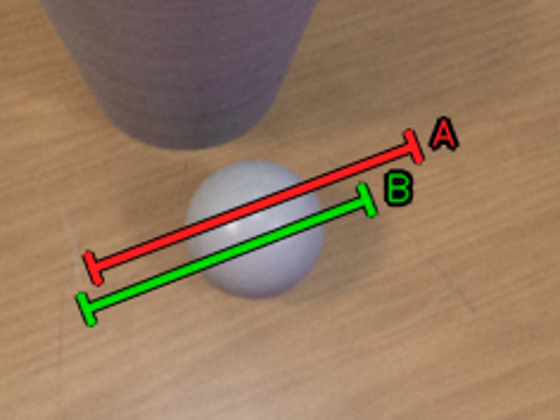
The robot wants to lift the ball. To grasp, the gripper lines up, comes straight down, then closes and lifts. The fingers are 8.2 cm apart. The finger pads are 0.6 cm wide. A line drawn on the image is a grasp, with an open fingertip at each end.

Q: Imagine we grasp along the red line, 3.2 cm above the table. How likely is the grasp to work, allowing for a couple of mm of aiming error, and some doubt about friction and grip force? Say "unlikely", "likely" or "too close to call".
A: unlikely
